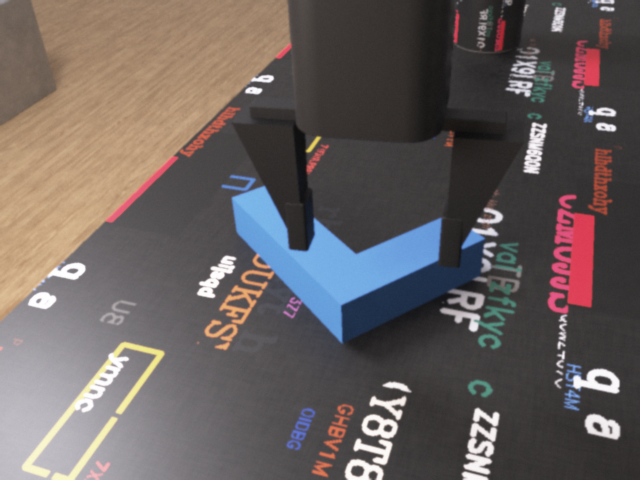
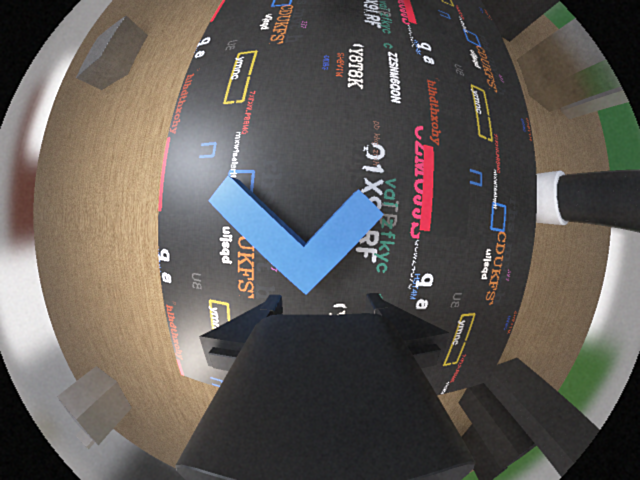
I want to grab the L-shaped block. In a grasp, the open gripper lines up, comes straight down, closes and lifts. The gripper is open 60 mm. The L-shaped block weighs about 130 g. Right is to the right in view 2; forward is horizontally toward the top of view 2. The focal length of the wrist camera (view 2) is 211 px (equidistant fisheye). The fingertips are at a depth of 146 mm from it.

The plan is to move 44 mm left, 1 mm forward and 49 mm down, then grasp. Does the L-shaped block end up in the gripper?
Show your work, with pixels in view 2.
Open fingertips: (248, 280) and (309, 281)
Their height above the table: 10 mm
Way in: a finger hits the L-shaped block at (318, 282).
Answer: No.

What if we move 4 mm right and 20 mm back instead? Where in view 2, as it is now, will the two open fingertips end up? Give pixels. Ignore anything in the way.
(289, 327) and (368, 325)

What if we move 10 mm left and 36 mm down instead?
(279, 287) and (346, 286)

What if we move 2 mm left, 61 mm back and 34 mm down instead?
(290, 344) and (352, 344)

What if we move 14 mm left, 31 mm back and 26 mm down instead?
(274, 322) and (341, 323)
